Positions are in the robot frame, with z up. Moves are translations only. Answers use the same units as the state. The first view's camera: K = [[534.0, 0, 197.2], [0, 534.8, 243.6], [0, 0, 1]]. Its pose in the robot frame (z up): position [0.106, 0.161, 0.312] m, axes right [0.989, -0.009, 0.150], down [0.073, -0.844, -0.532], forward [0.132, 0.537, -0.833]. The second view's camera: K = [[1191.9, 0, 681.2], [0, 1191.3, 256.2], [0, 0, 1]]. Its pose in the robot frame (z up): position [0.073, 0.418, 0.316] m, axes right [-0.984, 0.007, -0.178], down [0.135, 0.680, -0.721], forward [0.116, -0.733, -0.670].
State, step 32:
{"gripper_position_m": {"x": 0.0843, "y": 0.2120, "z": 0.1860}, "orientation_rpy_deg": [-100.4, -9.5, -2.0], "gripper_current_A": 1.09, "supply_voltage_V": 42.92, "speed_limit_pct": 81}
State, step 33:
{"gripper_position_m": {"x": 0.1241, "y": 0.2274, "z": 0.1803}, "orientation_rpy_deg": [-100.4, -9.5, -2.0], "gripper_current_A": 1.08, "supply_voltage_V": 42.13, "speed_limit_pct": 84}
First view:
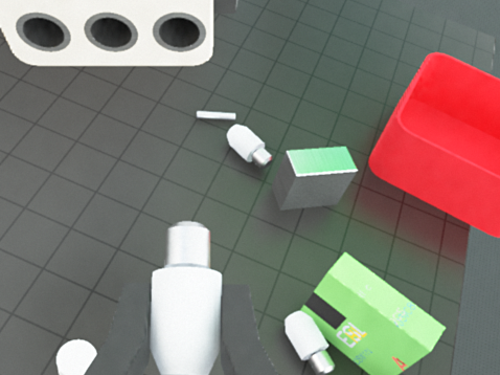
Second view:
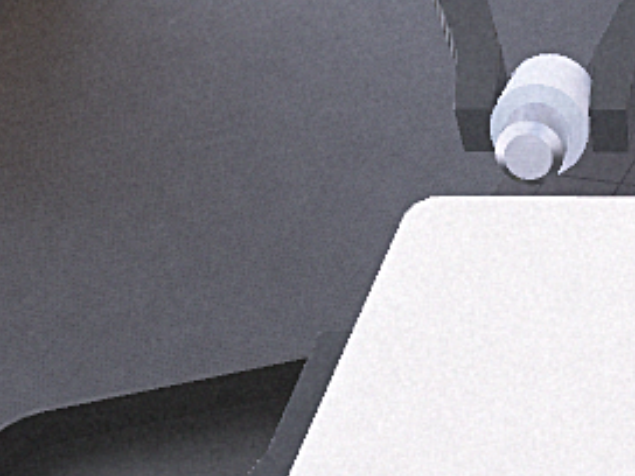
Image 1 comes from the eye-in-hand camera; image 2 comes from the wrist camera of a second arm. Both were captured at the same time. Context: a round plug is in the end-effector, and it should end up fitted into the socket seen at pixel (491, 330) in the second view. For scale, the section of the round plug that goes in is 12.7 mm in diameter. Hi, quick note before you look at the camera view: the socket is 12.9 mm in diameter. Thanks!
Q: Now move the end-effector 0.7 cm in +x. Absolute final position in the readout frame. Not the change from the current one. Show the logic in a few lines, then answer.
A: Now at {"x": 0.1241, "y": 0.2274, "z": 0.1803}
Move by {"x": 0.0070, "y": 0.0000, "z": 0.0000}
x: 0.1241 + 0.0070 = 0.1311
y: 0.2274 + 0.0000 = 0.2274
z: 0.1803 + 0.0000 = 0.1803
Answer: {"x": 0.1311, "y": 0.2274, "z": 0.1803}

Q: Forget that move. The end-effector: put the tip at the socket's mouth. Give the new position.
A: {"x": 0.1189, "y": 0.2886, "z": 0.1980}

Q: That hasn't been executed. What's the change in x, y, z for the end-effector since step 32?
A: {"x": 0.0398, "y": 0.0154, "z": -0.0057}
